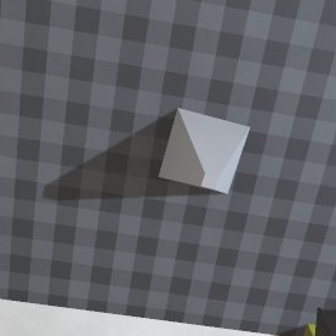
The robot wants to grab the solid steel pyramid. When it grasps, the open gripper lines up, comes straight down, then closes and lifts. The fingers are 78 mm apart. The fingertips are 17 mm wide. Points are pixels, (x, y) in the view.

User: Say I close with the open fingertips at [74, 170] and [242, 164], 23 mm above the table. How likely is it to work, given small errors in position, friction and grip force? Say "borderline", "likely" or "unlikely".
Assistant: borderline
